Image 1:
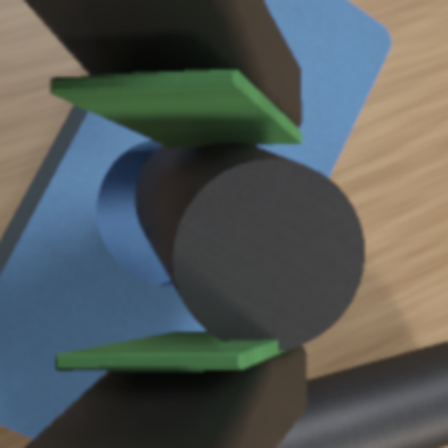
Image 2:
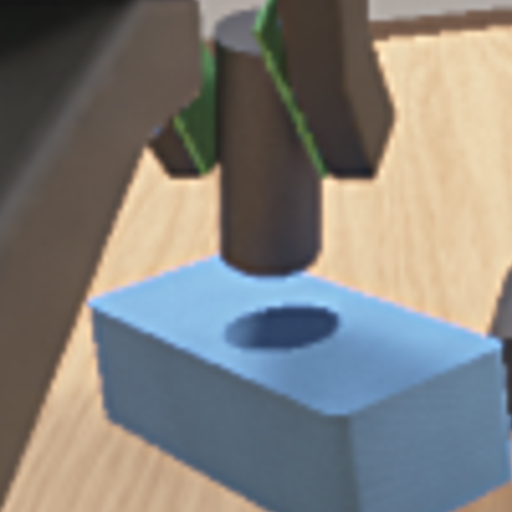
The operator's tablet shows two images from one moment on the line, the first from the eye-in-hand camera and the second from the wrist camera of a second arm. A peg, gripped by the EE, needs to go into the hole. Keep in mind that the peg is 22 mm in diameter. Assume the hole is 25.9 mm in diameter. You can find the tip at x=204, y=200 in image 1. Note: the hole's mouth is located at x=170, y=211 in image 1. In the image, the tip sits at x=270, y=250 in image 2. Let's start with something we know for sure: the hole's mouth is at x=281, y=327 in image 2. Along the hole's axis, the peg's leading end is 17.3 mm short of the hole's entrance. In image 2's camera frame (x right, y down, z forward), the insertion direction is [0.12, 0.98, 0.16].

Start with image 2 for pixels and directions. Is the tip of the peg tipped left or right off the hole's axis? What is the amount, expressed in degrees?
Left, 6°

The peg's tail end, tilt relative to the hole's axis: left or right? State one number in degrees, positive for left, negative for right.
-6

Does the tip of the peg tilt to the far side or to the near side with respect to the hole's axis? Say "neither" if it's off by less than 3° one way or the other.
Far side

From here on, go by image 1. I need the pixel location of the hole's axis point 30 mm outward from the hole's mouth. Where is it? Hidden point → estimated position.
x=228, y=198

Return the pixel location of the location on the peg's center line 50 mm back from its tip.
x=268, y=255

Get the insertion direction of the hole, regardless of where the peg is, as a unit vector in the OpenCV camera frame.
[-0.44, 0.00, 0.90]

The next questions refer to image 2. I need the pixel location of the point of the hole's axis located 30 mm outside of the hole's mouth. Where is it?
x=264, y=193

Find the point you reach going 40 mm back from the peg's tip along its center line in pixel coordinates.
x=268, y=82

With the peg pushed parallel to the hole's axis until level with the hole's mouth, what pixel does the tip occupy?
x=279, y=326

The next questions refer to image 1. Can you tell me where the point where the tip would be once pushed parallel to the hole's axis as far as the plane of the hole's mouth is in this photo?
x=173, y=207

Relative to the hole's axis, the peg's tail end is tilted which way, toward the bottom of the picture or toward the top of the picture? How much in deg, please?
Down, 9°
